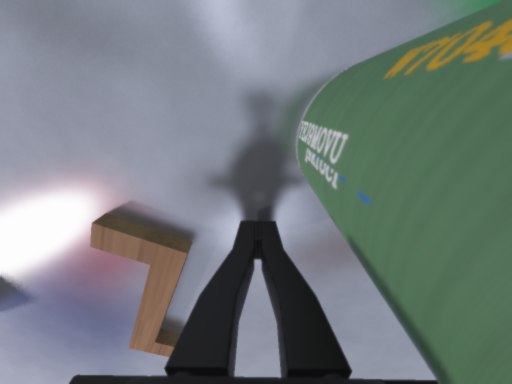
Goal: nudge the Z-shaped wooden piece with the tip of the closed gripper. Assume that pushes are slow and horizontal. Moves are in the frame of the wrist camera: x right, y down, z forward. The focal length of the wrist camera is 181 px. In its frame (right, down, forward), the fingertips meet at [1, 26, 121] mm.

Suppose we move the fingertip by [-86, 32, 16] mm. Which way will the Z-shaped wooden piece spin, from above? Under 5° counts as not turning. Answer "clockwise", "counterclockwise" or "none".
counterclockwise

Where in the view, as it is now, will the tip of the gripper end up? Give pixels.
[144, 268]

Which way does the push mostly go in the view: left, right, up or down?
left

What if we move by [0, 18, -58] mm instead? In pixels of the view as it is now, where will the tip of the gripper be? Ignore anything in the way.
[259, 318]

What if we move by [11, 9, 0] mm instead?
[274, 244]

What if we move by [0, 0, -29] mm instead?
[258, 242]

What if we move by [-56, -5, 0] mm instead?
[174, 223]
